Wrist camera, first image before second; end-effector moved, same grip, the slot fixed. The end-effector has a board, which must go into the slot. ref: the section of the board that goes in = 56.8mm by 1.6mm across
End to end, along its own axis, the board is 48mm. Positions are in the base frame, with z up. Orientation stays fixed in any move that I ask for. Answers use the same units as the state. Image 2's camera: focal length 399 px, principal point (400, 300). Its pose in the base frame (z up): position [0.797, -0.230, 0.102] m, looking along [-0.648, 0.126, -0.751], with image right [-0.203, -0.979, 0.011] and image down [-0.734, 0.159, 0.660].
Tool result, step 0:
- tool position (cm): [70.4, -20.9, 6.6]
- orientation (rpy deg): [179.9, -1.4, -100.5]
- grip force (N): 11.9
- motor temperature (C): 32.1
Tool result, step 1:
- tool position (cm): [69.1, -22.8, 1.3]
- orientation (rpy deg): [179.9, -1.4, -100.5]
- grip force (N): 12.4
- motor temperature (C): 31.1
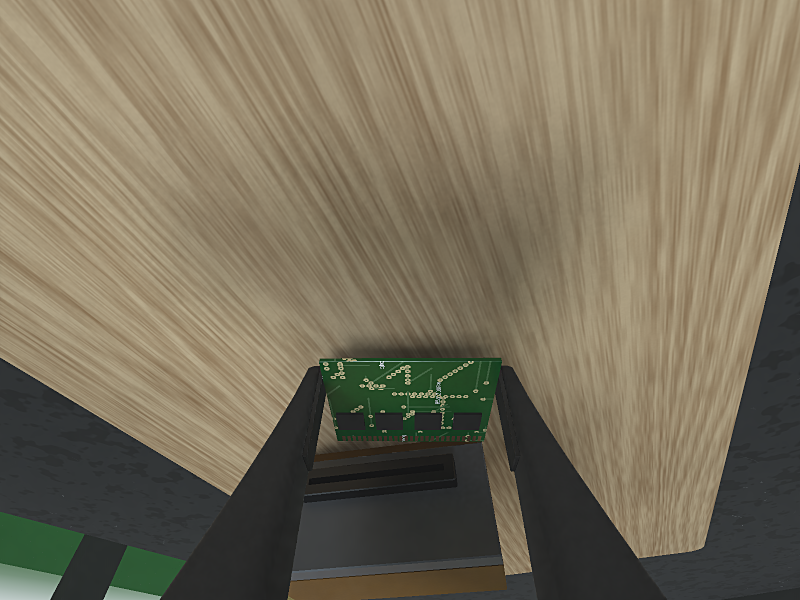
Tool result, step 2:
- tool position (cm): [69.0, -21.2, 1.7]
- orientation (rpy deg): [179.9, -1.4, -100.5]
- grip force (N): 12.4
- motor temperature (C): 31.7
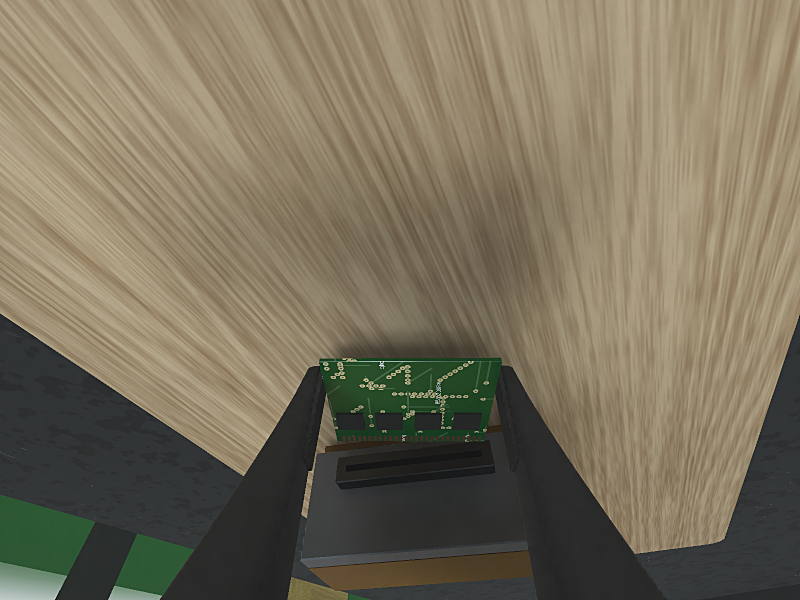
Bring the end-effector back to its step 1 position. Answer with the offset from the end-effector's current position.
[0.1, -1.6, -0.4]

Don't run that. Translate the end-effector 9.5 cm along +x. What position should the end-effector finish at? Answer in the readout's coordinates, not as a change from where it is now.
[78.5, -21.2, 1.7]
